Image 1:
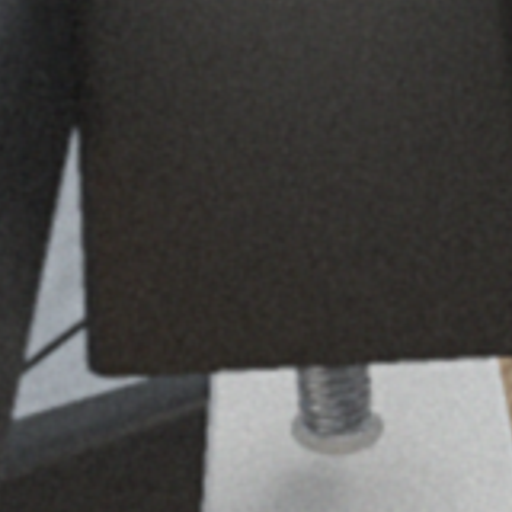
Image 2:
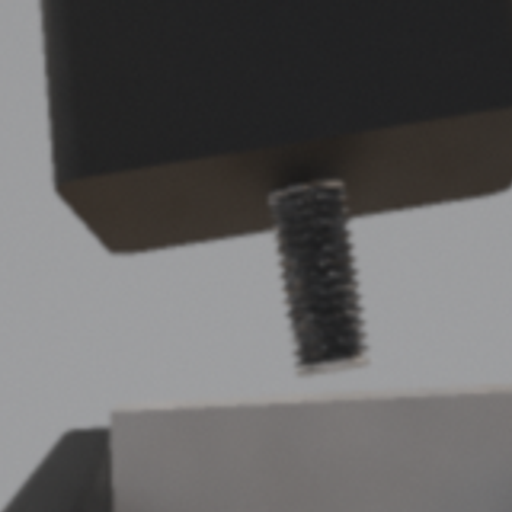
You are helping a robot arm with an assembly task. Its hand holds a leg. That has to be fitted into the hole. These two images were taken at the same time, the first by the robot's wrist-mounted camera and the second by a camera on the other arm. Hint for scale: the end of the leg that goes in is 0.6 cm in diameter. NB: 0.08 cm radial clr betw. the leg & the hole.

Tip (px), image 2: [333, 369]
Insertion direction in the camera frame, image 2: [0.04, 1.00, -0.08]

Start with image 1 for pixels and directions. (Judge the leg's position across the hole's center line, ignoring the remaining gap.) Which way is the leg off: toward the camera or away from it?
Toward the camera, 3.2 mm.
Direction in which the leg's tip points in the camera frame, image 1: [0.10, 0.97, 0.22]
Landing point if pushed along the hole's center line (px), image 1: [338, 451]
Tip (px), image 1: [337, 422]
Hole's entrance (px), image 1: [337, 427]
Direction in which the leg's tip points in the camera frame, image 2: [0.15, 0.99, -0.05]
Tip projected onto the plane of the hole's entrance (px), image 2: [335, 405]
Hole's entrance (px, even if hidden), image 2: [292, 407]
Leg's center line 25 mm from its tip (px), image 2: [282, 41]
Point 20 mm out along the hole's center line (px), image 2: [279, 142]

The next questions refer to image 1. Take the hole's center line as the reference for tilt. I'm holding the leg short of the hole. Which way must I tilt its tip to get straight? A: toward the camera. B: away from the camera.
B

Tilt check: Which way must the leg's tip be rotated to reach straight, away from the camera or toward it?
The tip must be rotated 6° away from the camera.
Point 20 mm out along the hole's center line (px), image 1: [324, 208]
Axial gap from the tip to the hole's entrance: 2.7 mm
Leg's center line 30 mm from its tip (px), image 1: [305, 62]
